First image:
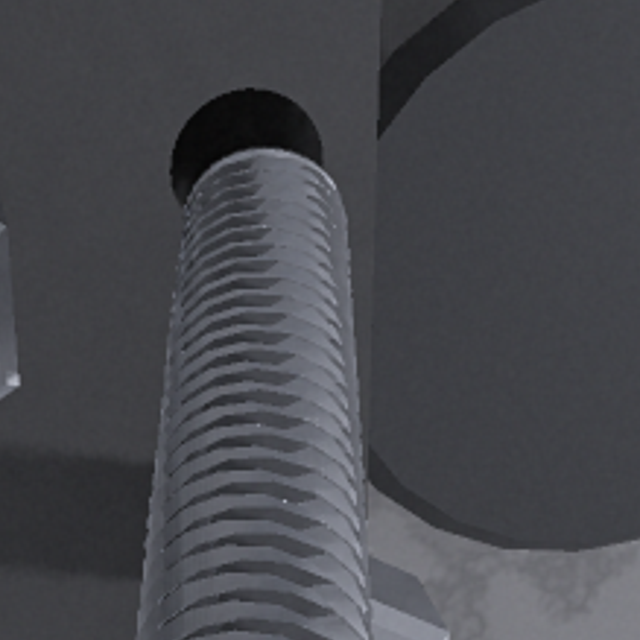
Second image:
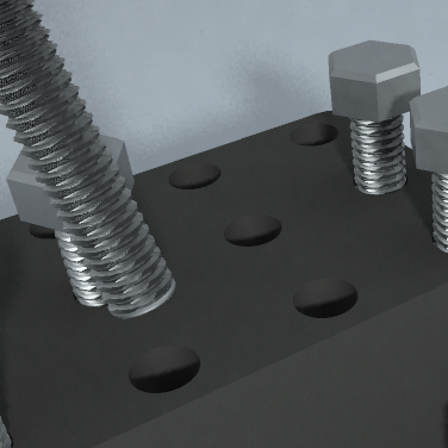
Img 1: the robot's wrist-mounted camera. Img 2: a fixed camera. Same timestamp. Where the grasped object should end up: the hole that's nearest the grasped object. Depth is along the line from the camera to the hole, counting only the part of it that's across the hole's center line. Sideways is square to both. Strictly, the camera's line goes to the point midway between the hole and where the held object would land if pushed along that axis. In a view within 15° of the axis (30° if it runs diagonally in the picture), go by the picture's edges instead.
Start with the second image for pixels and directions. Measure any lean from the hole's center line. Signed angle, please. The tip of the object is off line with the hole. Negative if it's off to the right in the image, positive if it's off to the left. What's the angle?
-11°
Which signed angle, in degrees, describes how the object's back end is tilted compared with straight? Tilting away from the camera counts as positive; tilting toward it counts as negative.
+10°
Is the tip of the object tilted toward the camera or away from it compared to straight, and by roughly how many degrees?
Toward the camera, 10°
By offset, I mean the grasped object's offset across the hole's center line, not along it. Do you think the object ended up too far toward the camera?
No
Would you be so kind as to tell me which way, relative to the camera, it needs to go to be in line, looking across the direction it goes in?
Toward the camera
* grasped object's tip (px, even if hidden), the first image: (263,219)
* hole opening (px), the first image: (247,166)
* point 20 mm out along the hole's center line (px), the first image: (286,221)
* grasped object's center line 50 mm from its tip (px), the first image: (257,523)
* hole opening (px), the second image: (164,368)
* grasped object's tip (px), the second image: (144,299)
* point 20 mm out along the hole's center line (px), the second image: (146,300)
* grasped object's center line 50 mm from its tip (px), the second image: (34,90)
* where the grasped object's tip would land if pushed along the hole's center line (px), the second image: (161,363)
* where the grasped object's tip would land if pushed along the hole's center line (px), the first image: (228,167)
